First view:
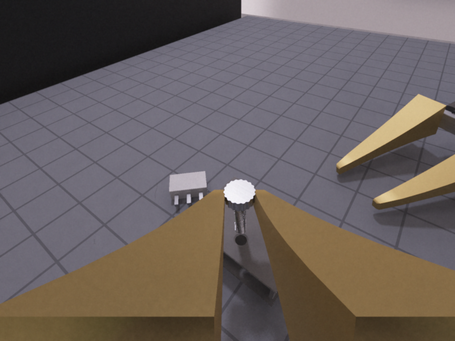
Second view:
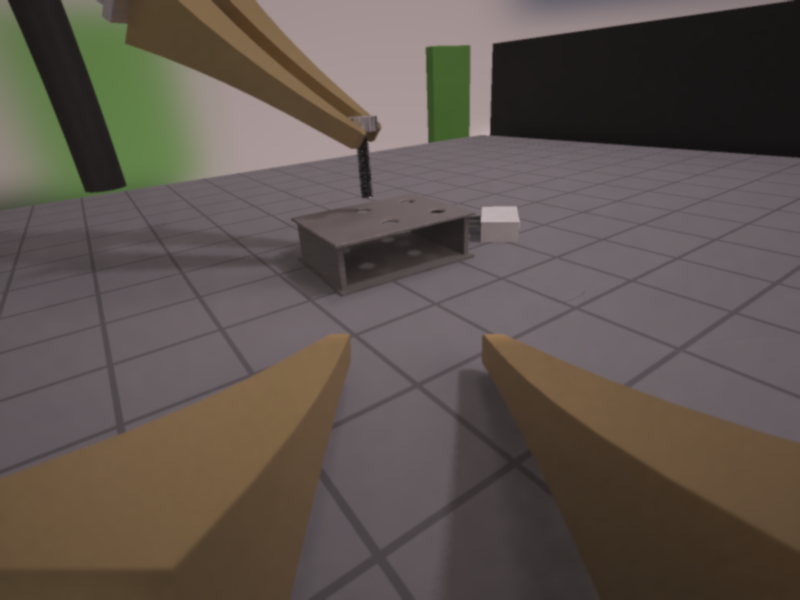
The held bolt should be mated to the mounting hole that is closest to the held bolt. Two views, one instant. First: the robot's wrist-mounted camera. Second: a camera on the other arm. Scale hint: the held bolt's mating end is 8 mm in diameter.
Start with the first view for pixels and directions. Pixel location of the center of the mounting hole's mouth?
[241, 239]

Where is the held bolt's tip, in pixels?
[240, 229]

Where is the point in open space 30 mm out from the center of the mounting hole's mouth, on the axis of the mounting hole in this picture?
[241, 216]

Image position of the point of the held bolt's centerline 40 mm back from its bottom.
[239, 195]

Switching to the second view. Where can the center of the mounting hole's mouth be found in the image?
[362, 210]

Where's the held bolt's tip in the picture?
[367, 197]

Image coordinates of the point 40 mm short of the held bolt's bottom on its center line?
[360, 125]

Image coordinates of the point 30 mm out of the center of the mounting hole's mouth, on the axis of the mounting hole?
[358, 158]

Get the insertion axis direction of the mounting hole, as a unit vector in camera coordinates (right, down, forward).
[0.06, 0.90, 0.44]

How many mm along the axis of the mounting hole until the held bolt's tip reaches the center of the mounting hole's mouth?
7.8 mm

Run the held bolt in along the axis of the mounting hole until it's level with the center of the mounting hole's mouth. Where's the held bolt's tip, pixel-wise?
[368, 210]

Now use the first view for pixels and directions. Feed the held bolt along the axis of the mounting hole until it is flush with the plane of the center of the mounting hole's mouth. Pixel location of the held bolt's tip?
[240, 235]

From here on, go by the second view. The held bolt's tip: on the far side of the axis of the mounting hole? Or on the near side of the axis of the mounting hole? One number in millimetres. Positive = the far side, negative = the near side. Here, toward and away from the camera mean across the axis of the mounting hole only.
-1.1

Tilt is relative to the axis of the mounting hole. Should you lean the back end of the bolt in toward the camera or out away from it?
toward

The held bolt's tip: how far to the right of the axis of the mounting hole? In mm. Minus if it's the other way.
3.2

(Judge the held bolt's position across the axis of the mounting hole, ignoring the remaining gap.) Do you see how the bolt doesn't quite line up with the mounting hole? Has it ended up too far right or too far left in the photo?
It's ended up too far right.

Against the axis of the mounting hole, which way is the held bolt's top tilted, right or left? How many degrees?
left, 0.1 deg

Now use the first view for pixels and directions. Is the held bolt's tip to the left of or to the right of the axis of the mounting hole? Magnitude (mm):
left, 0.5 mm
